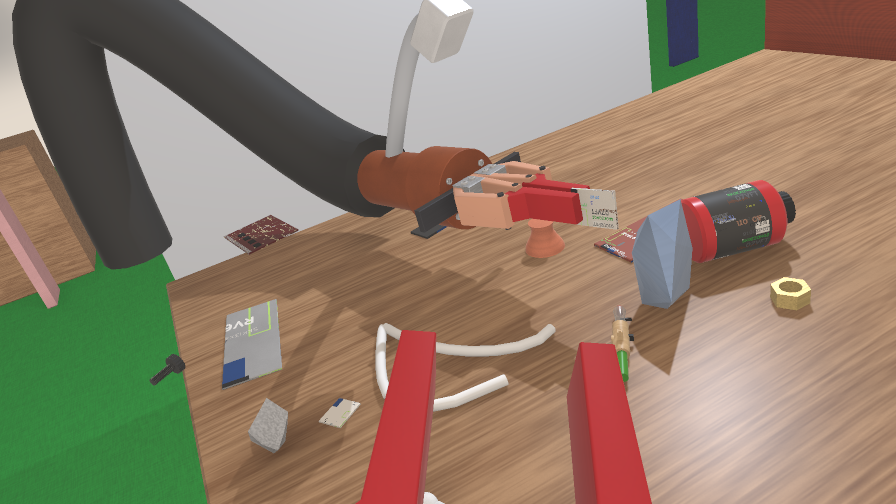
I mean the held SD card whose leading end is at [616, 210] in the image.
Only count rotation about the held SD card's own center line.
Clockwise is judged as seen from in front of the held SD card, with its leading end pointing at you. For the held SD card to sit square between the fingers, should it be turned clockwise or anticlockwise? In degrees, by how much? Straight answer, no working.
8 degrees anticlockwise
